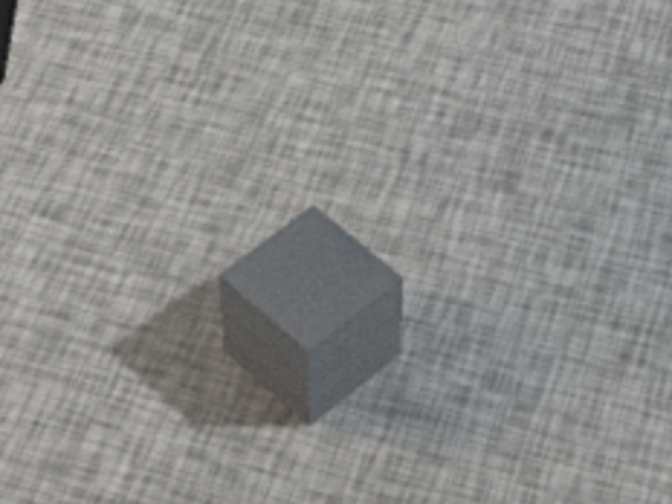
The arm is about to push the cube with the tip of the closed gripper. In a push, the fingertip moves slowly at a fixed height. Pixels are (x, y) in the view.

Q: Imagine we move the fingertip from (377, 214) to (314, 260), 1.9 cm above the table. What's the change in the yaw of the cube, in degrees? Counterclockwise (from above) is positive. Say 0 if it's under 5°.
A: 18
